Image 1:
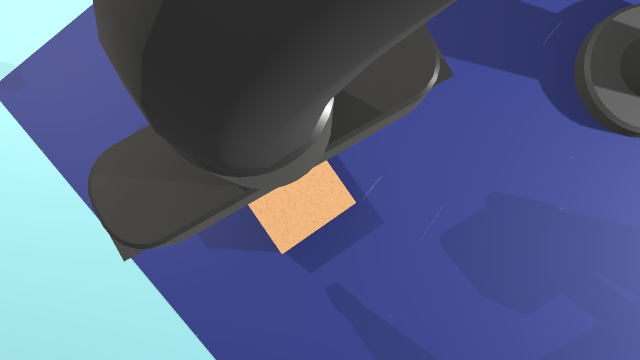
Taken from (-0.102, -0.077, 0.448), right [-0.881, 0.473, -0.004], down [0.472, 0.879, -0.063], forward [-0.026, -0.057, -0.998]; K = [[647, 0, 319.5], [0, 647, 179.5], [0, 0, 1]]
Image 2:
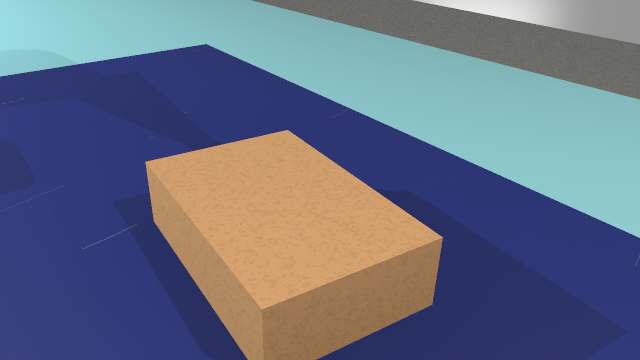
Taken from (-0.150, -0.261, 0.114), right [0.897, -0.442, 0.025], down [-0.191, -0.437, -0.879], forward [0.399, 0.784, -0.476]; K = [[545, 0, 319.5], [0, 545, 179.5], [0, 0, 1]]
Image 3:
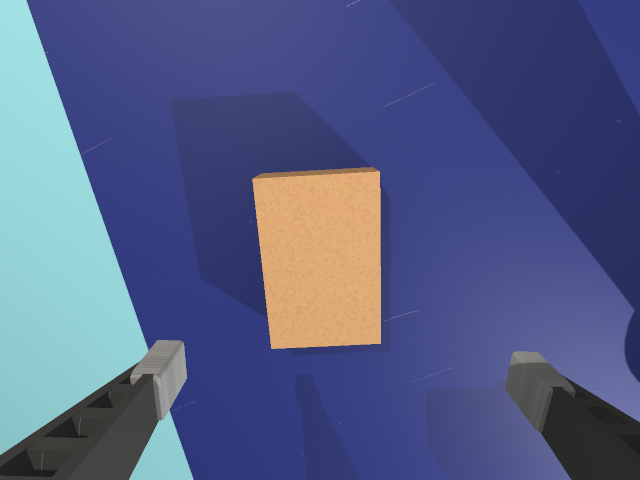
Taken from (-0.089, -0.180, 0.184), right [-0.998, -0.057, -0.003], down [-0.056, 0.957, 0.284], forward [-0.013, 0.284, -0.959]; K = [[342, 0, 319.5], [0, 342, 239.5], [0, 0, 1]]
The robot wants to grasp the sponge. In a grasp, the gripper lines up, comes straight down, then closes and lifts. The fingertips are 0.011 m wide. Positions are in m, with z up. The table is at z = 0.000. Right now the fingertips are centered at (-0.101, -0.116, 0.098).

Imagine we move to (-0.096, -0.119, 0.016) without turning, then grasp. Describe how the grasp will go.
It's held firmly, and lifts cleanly.

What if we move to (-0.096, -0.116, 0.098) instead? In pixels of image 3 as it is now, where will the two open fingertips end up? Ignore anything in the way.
(171, 359) and (493, 369)

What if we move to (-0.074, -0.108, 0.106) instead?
(82, 398) and (423, 409)

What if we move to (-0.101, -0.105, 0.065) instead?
(218, 333) and (458, 341)
